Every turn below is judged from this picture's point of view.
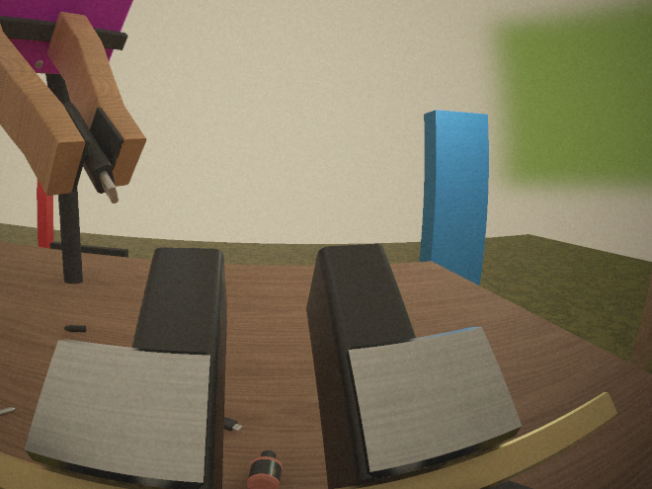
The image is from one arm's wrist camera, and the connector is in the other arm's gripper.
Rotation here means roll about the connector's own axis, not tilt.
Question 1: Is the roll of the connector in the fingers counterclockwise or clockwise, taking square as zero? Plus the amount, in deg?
counterclockwise, 27 deg
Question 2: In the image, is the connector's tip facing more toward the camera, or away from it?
toward
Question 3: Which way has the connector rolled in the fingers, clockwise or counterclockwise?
counterclockwise
